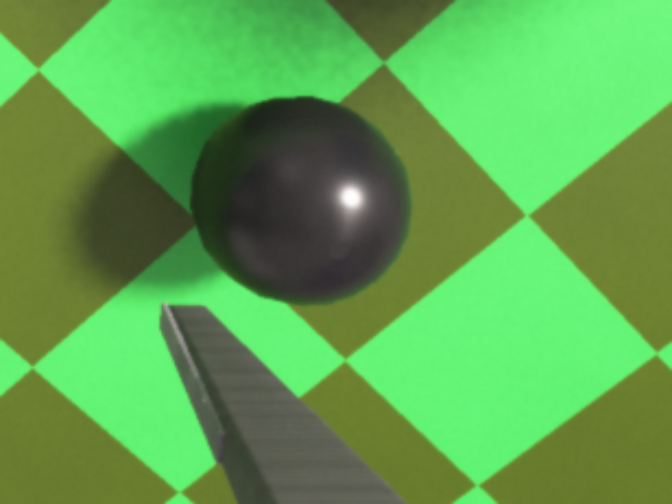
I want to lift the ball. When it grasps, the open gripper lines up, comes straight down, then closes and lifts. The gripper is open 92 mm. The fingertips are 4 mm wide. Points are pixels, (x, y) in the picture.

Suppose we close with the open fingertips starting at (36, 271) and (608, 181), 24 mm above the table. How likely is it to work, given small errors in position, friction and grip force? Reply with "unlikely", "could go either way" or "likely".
could go either way
